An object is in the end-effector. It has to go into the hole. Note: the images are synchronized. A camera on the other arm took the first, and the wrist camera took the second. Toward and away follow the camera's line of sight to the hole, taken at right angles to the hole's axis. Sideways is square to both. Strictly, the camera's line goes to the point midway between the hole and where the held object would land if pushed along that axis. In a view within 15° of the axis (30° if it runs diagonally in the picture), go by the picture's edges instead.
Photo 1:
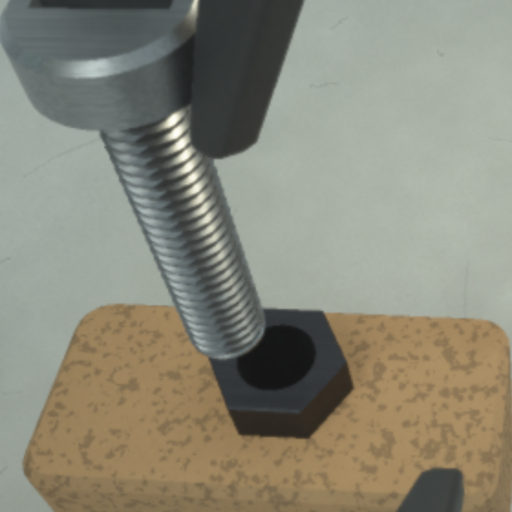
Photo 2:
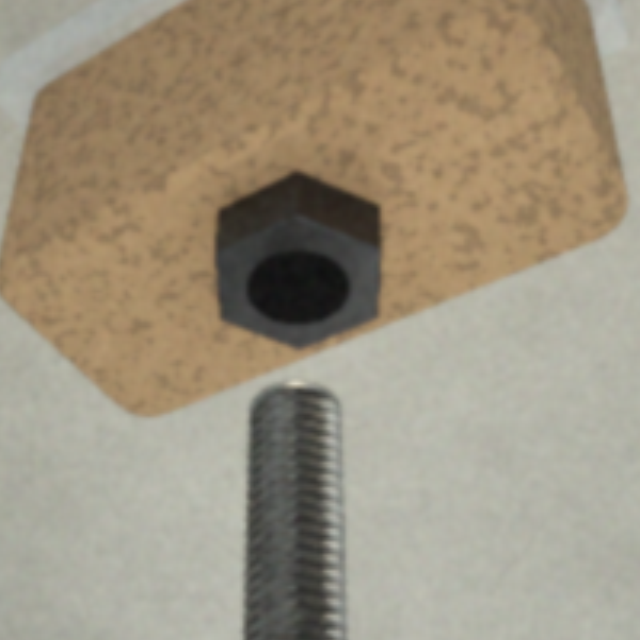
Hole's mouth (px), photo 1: (276, 357)
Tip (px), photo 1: (228, 329)
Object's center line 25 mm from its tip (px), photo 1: (187, 222)
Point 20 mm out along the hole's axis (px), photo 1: (249, 283)
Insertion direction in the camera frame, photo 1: [0.04, 0.62, 0.79]
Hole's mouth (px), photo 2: (297, 288)
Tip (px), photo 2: (295, 408)
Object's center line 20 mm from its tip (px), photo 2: (295, 537)
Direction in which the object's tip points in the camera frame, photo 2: [0.06, -0.80, 0.59]
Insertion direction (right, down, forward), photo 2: [0.08, -0.81, 0.58]
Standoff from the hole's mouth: 15.0 mm
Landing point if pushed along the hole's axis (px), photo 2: (297, 322)
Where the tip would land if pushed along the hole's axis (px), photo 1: (250, 382)

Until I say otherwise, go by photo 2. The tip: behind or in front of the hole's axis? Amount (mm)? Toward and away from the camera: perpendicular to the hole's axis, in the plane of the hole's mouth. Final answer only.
6.3 mm behind

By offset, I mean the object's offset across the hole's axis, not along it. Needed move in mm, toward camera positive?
6.3 mm

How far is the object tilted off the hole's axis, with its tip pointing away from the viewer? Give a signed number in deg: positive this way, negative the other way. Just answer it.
0

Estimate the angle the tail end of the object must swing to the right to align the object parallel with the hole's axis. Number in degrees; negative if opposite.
-1
